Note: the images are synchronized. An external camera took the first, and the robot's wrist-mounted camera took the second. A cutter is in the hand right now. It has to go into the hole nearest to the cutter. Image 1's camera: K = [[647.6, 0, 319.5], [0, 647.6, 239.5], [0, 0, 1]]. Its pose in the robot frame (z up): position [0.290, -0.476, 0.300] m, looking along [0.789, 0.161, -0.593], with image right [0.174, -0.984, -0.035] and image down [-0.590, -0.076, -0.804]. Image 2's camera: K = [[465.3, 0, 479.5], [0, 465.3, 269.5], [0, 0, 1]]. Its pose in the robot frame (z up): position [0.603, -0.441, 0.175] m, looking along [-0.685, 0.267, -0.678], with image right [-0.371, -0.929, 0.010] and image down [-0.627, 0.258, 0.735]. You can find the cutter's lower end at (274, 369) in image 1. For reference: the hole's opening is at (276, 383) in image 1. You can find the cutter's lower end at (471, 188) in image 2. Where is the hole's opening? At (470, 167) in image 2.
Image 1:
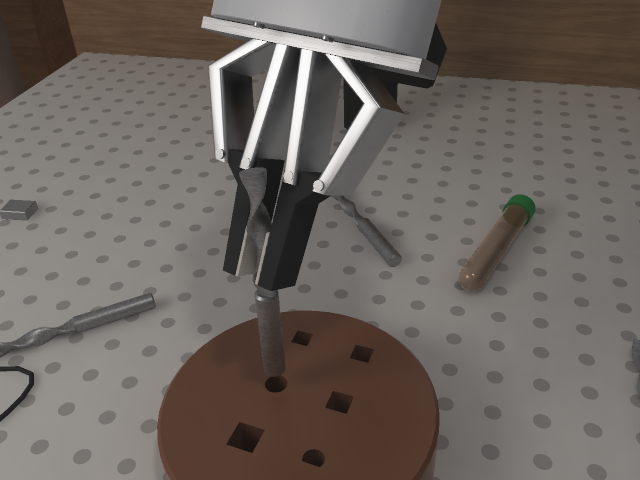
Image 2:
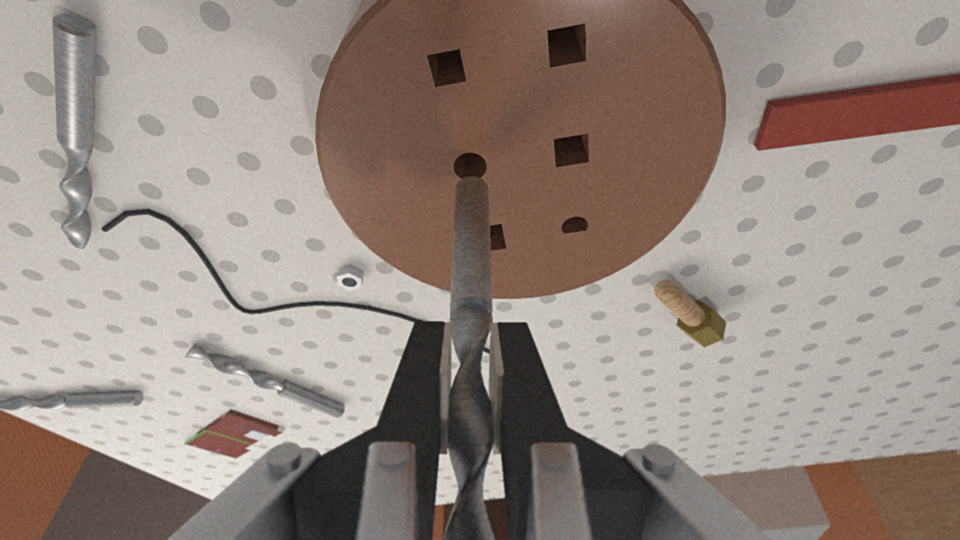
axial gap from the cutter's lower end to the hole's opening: 12 mm
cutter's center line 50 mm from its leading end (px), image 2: (471, 302)
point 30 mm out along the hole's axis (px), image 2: (469, 222)
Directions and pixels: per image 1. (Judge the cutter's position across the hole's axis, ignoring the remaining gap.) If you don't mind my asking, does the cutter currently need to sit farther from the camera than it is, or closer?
farther
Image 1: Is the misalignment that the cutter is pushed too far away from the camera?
No
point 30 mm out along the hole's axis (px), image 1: (271, 343)
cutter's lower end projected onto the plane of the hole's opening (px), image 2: (471, 168)
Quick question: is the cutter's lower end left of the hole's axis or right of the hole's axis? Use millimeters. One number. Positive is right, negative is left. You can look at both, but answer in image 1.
0
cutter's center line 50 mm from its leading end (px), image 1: (266, 297)
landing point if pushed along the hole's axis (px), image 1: (276, 384)
